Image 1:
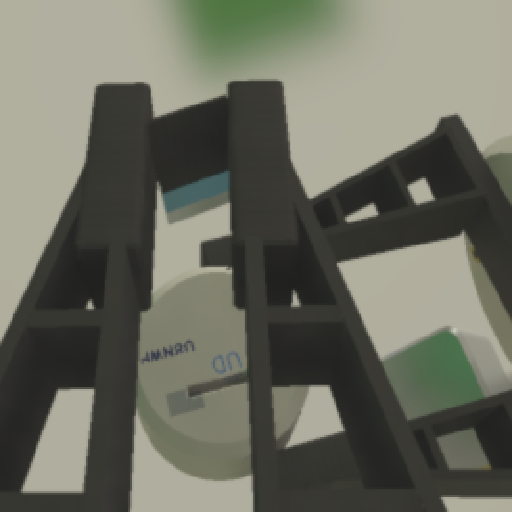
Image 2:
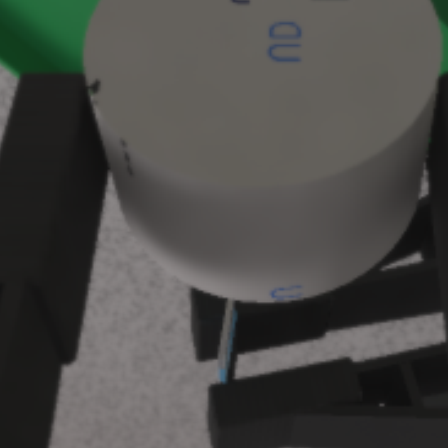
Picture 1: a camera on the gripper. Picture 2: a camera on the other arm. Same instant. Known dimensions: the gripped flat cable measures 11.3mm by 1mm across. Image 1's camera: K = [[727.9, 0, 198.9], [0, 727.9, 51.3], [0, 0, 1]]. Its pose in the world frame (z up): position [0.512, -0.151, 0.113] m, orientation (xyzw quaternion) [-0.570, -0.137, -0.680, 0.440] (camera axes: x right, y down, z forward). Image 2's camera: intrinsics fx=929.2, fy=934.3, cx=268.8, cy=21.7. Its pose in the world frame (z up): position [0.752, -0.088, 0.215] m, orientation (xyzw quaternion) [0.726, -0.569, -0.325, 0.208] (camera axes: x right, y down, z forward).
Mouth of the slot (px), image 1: [217, 384]
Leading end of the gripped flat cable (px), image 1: [200, 210]
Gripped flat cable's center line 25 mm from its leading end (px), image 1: [188, 122]
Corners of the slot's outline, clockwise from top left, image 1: [186, 387], [245, 370], [248, 381], [188, 397]
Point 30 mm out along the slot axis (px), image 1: [217, 334]
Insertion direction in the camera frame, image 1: [0.02, 0.63, 0.77]
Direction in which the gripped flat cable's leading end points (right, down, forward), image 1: [0.07, 0.65, 0.76]
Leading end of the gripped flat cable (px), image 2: [226, 325]
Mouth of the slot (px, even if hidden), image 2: [315, 158]
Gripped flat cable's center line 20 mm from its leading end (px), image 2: [230, 370]
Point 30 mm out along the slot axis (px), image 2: [314, 272]
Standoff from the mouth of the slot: 46.4 mm
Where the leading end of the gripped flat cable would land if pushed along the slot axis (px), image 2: [203, 164]
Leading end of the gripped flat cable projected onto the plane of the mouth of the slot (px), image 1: [204, 312]

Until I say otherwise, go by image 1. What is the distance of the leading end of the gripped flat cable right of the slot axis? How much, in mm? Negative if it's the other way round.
-2.5

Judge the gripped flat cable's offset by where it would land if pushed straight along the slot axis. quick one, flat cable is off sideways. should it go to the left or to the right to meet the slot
to the right

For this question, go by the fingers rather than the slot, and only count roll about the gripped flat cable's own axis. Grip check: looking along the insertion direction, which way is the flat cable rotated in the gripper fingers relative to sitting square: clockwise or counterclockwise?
Counterclockwise

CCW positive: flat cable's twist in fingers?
+20°

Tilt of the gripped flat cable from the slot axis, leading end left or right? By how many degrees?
Right, 3°

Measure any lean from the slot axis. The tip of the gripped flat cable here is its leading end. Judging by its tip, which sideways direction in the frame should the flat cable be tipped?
Left

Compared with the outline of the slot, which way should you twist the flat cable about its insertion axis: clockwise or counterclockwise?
Twist it clockwise.

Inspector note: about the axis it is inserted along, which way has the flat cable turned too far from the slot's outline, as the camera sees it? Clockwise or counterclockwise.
counterclockwise

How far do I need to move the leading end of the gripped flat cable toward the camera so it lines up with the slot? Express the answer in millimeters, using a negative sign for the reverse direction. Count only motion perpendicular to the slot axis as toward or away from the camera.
14.3

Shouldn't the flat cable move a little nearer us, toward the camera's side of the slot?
Yes

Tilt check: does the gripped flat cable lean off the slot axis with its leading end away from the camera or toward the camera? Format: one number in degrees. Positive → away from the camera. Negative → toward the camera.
-1

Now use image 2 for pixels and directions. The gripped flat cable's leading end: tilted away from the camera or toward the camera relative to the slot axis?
Toward
